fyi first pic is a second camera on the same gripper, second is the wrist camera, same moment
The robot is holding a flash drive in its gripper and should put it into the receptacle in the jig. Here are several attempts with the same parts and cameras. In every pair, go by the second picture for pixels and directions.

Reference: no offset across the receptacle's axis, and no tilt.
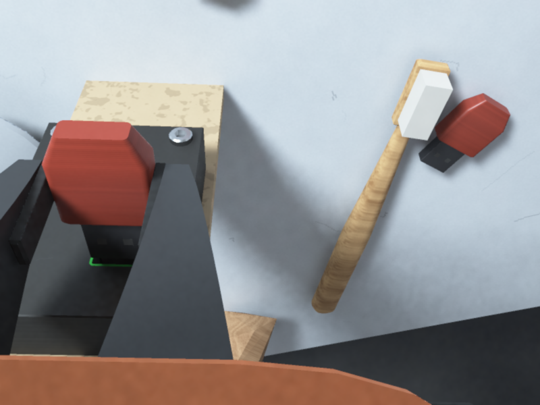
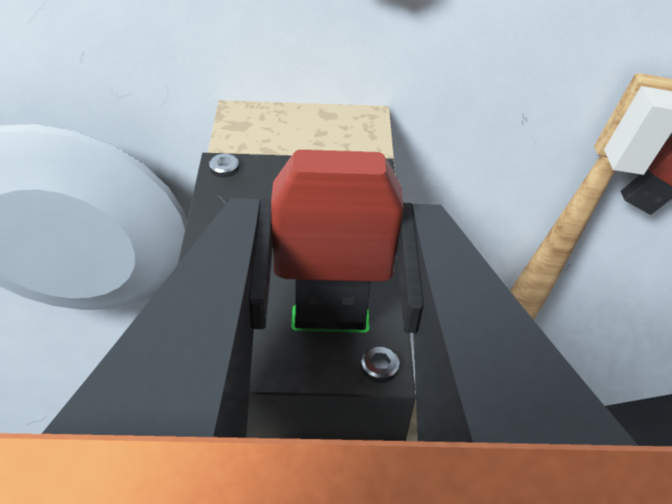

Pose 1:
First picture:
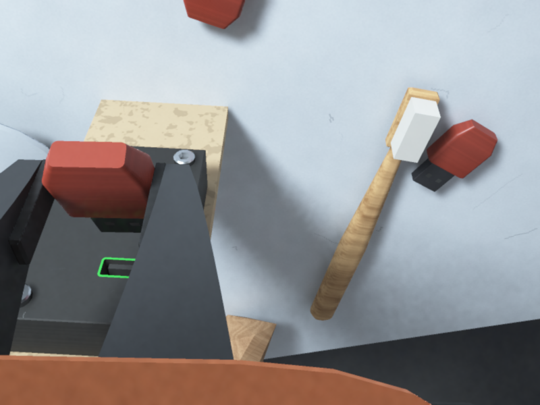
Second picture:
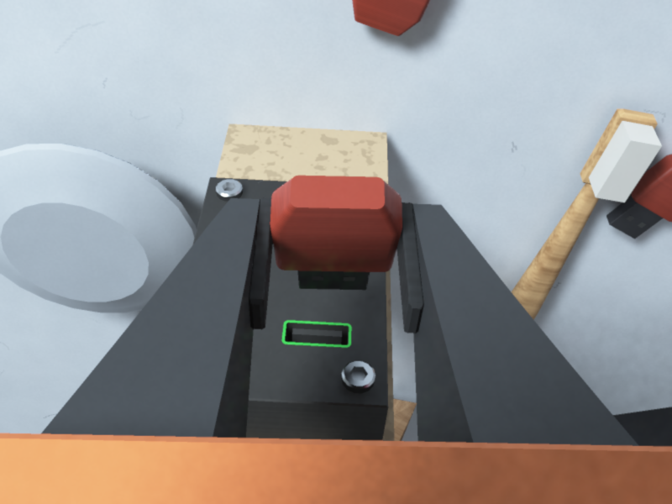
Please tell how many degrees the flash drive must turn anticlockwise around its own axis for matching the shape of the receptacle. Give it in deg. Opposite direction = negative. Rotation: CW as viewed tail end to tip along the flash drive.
-2
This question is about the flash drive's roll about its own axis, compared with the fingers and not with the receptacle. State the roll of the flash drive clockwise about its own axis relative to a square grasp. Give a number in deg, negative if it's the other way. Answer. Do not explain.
0
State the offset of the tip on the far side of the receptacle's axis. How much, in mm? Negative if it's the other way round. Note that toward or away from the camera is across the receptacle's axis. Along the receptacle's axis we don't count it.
0.8
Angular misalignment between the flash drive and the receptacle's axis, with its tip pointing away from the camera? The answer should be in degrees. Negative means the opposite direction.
21

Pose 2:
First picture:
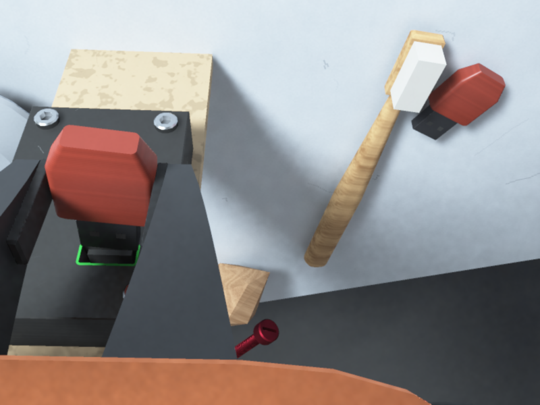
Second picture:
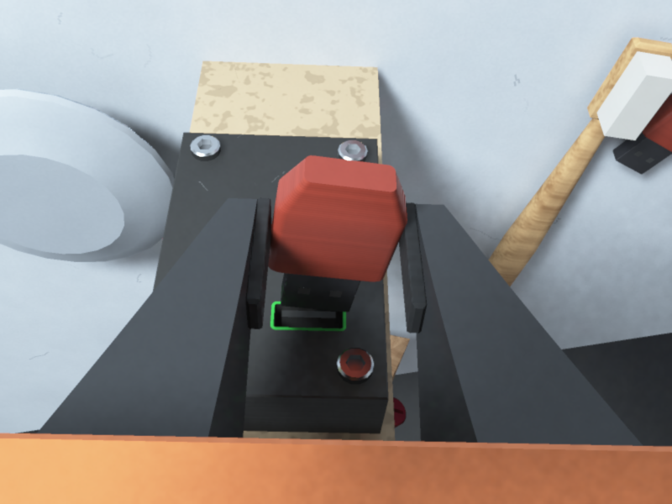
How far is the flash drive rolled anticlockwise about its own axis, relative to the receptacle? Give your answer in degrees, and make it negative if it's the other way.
0
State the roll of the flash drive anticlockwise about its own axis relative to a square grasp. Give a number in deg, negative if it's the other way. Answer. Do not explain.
0
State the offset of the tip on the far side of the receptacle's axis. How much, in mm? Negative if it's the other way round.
1.4
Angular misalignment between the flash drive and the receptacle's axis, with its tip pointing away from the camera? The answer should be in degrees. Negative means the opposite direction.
0
